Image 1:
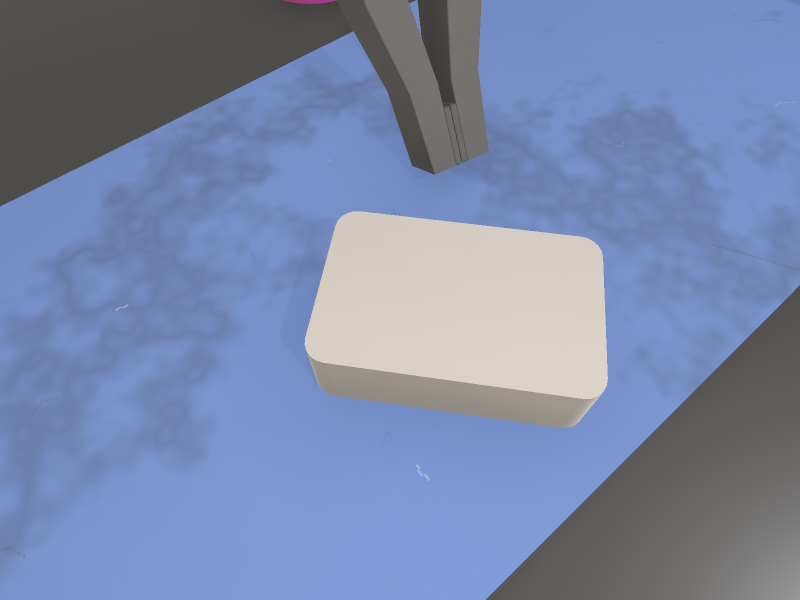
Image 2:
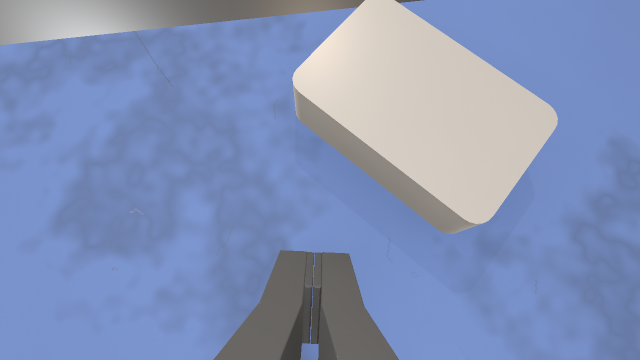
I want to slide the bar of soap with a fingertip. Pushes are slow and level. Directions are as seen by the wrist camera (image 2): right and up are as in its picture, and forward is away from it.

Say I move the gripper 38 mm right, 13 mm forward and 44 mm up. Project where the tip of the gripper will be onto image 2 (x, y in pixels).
[413, 155]

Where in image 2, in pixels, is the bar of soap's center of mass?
[414, 113]

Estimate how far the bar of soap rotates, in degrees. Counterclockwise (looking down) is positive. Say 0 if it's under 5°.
23
